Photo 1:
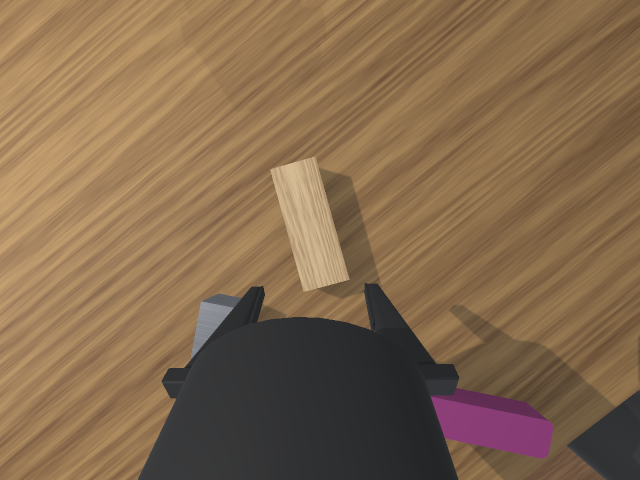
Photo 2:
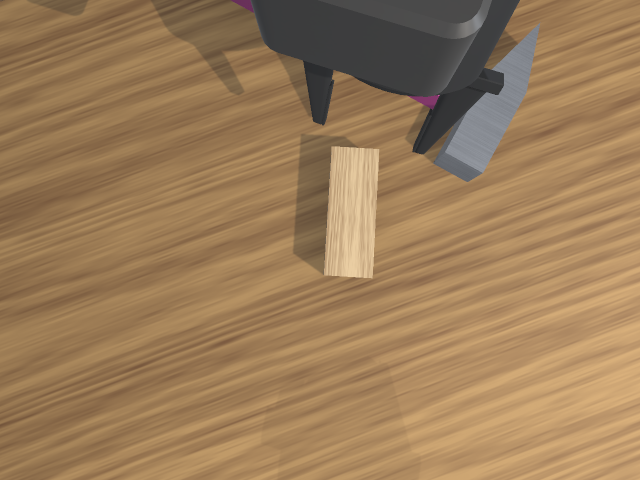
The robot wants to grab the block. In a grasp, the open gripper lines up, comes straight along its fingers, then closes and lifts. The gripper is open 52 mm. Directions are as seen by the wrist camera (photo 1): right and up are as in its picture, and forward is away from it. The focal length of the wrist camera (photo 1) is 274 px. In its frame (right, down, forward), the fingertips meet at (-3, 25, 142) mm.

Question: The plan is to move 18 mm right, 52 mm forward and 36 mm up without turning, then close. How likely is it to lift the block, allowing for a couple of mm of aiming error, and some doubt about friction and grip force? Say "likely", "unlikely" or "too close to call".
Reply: unlikely
